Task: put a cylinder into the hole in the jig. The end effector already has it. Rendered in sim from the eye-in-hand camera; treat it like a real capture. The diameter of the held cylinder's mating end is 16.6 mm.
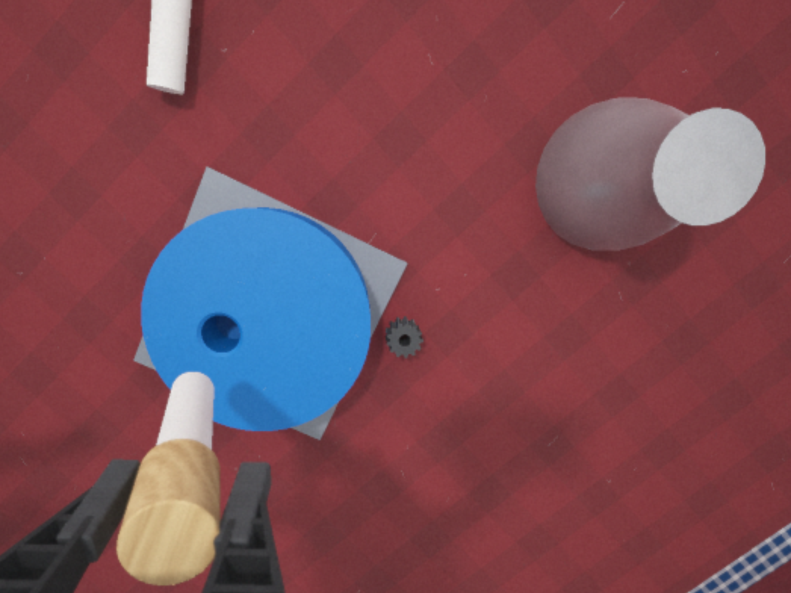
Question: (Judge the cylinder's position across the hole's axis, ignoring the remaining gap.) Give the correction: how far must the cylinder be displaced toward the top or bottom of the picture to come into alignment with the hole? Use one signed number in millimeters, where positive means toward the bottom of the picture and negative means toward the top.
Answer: -12.0 mm
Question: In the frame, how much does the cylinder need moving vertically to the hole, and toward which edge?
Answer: 12.0 mm, toward the top edge
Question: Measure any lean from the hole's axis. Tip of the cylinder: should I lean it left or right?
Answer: Right.
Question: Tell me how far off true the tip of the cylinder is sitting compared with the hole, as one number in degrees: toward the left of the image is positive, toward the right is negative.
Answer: 15°
